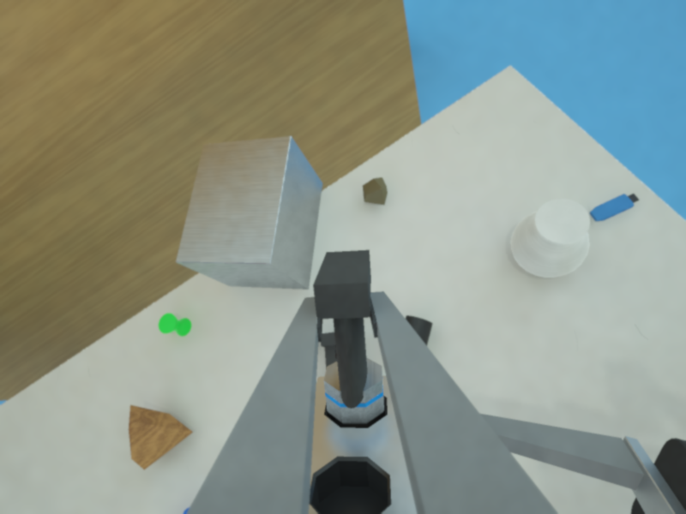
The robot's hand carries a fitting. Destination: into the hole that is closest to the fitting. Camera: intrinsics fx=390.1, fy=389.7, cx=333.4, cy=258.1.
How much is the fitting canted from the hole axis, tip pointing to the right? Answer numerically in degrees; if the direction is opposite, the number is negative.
0.2
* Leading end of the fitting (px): [356, 405]
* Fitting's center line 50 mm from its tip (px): [346, 294]
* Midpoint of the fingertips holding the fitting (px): [344, 299]
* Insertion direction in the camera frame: [0.08, 0.95, 0.30]
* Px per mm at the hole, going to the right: 2.4
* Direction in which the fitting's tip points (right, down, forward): [0.09, 0.95, 0.30]

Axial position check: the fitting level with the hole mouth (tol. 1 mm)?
Yes
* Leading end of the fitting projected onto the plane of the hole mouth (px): [356, 405]
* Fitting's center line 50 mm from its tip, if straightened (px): [347, 294]
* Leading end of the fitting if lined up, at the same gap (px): [356, 405]
